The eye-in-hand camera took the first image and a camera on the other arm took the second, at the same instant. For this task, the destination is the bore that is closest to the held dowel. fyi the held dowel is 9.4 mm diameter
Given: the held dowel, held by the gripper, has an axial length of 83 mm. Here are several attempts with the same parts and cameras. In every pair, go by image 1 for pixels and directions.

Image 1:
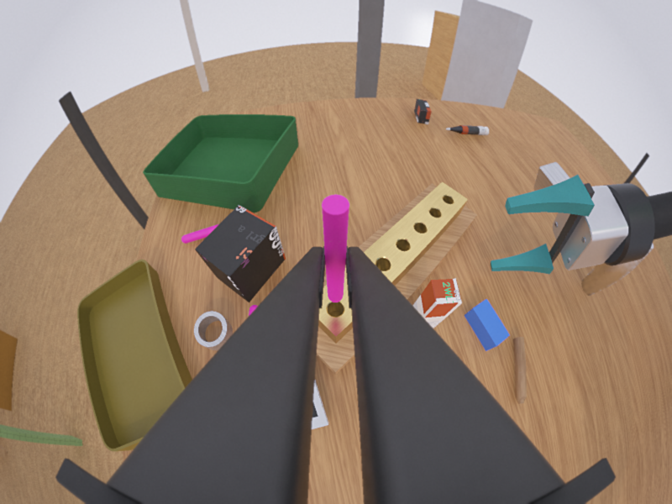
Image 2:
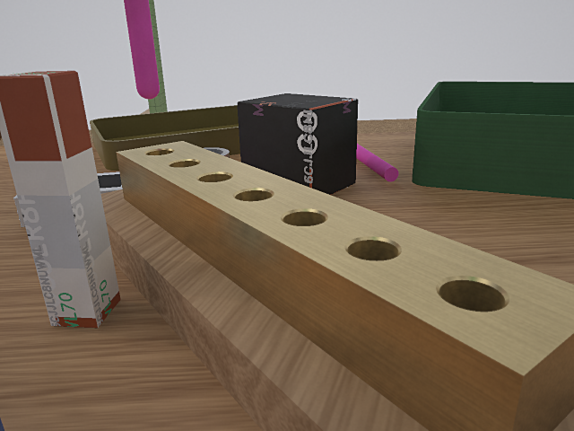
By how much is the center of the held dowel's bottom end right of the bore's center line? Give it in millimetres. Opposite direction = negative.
-0.1
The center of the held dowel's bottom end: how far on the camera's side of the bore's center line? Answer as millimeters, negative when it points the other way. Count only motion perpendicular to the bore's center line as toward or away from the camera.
1.2

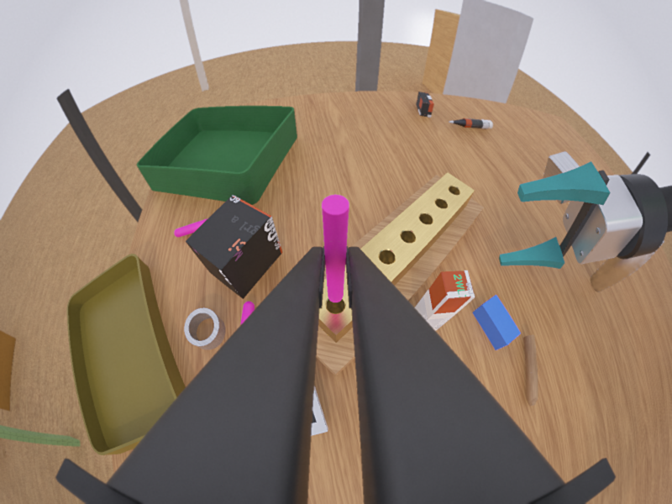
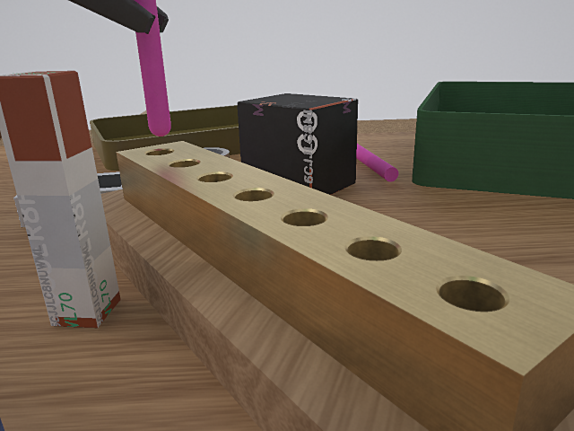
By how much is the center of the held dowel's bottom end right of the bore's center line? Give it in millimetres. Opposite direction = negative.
-0.1
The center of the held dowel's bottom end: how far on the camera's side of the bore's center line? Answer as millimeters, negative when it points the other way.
-1.8

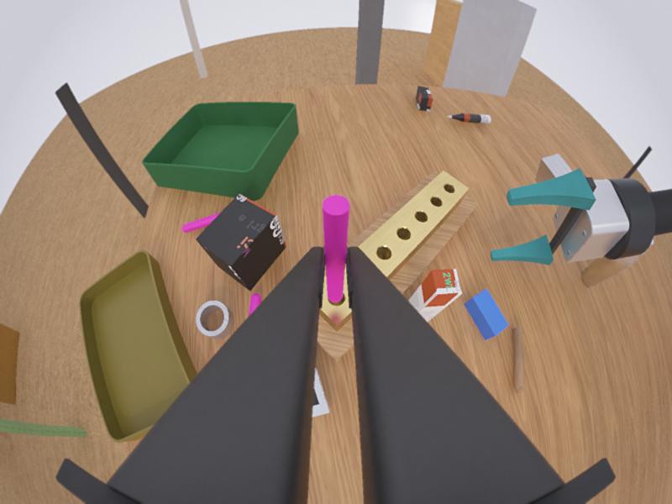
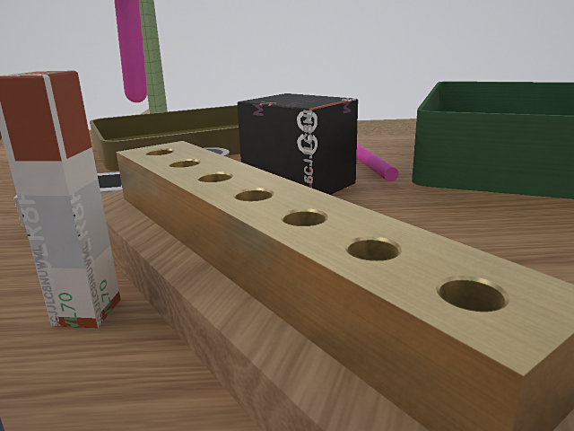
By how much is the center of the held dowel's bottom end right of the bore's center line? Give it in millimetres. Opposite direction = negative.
-1.0
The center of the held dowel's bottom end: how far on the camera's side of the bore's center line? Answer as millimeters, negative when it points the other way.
7.5

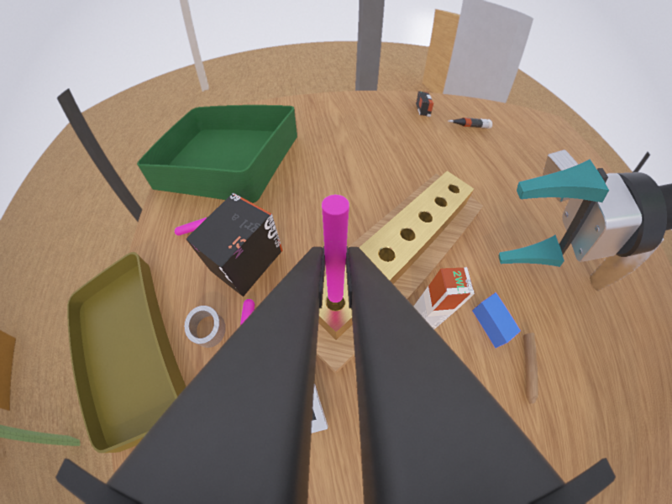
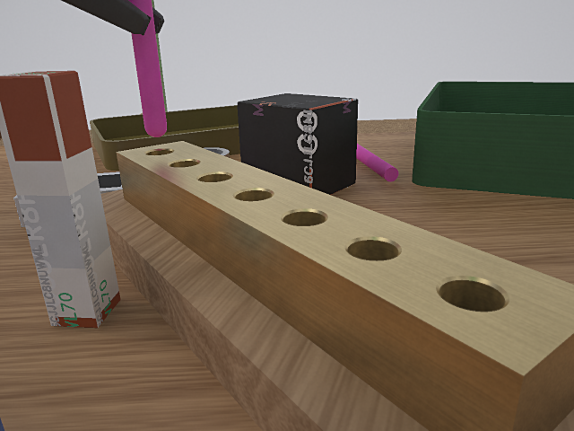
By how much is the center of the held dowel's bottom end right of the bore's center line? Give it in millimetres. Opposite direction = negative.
0.0
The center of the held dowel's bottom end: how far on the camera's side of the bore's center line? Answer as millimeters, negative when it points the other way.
0.0

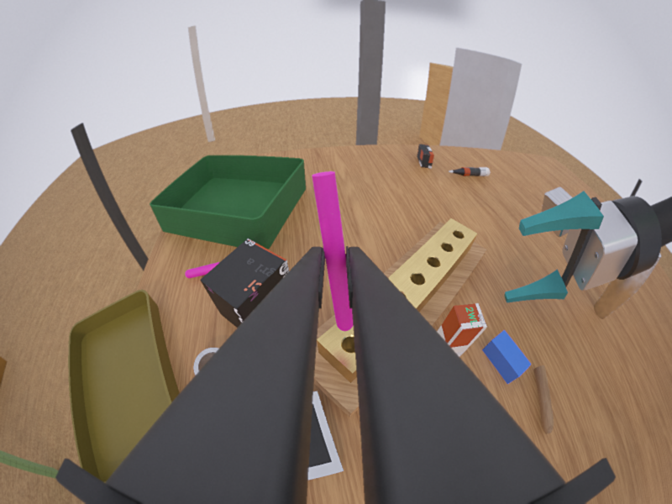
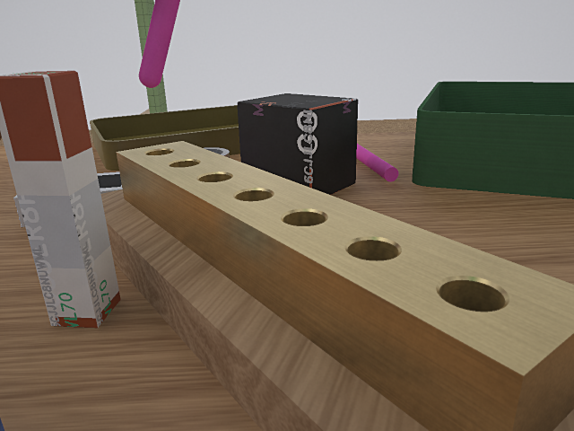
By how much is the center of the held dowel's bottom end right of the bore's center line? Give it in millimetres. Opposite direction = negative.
-3.9
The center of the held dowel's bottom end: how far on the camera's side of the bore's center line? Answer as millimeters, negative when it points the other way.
3.7

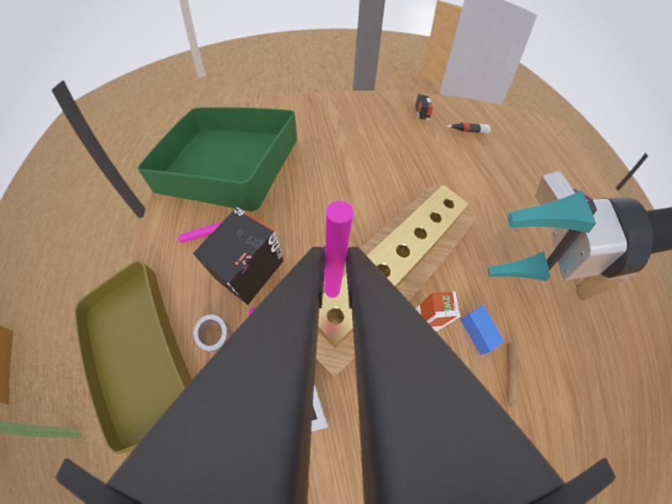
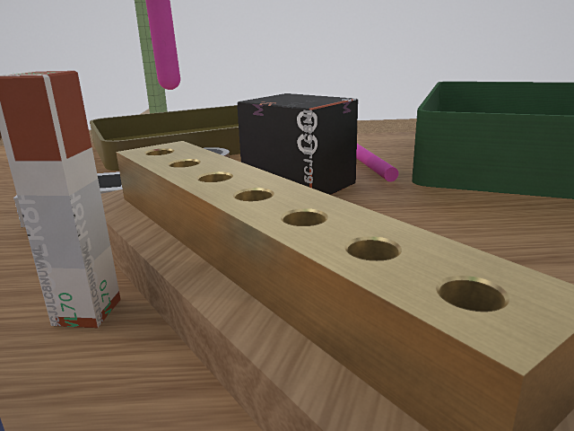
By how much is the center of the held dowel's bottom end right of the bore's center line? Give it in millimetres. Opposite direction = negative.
-3.1
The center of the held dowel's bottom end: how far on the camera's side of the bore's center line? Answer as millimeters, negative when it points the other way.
-7.5
